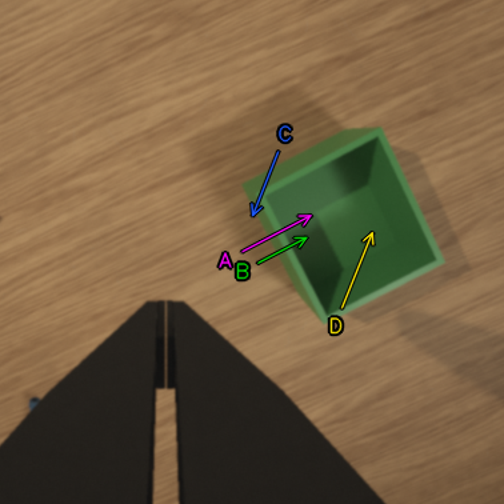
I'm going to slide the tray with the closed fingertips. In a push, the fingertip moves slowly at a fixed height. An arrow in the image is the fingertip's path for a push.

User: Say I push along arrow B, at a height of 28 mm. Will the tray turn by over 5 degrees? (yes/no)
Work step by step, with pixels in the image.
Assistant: The push goes from (258, 263) to (306, 237).
In the image, it goes mostly right.
The center of mass is at (332, 219). Projected to the push's height, it's at (337, 221).
The push's line passes through the center of mass.
Pushing right, through the center of mass, slides it with almost no turn.
Answer: no
